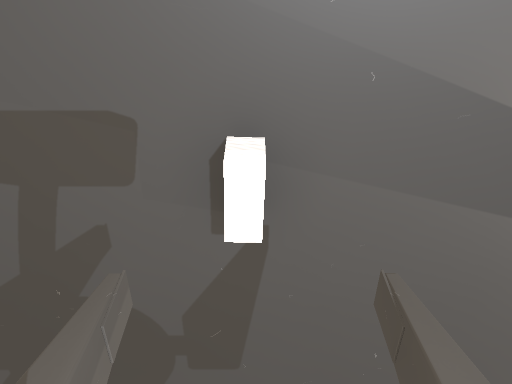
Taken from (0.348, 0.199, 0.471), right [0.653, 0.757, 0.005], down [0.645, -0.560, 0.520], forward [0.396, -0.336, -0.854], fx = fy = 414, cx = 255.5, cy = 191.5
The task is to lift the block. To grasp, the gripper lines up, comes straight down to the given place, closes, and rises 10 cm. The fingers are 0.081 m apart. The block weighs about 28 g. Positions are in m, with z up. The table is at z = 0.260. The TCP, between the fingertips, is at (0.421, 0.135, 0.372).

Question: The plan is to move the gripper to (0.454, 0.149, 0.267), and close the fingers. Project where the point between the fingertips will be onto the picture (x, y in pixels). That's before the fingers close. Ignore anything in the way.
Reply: (310, 174)

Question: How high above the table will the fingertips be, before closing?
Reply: 0.007 m

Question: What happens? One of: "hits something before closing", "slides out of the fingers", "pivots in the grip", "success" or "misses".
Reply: hits something before closing

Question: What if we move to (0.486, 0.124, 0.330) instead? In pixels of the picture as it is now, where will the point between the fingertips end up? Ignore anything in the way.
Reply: (323, 311)

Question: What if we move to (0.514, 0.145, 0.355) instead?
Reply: (408, 365)
